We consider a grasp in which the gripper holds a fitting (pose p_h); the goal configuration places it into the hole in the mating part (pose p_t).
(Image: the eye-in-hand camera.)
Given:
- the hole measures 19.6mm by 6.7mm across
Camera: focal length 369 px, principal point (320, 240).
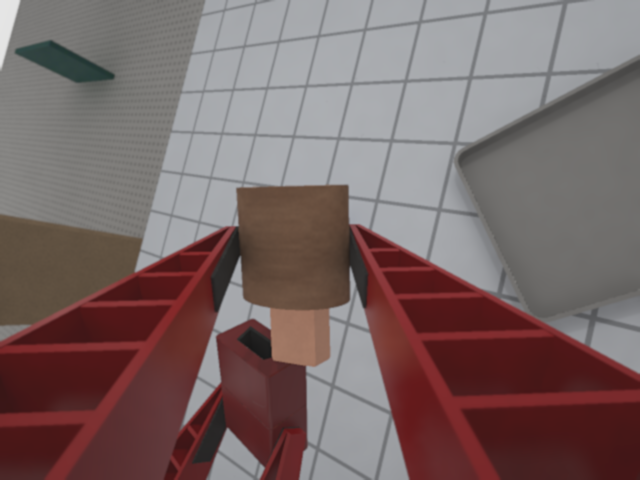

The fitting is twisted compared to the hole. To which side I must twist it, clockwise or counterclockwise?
Clockwise
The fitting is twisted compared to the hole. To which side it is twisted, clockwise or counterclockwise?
Counterclockwise
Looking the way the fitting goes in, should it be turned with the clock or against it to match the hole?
With it
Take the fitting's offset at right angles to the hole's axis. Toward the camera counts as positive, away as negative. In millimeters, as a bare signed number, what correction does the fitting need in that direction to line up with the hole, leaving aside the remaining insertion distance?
-15.6
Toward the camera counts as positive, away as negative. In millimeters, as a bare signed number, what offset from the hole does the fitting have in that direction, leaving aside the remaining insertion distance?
15.6
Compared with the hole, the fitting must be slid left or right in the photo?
Left
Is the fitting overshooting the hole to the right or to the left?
right
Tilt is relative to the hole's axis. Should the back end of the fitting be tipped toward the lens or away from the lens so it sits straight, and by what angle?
Toward the lens, 12°
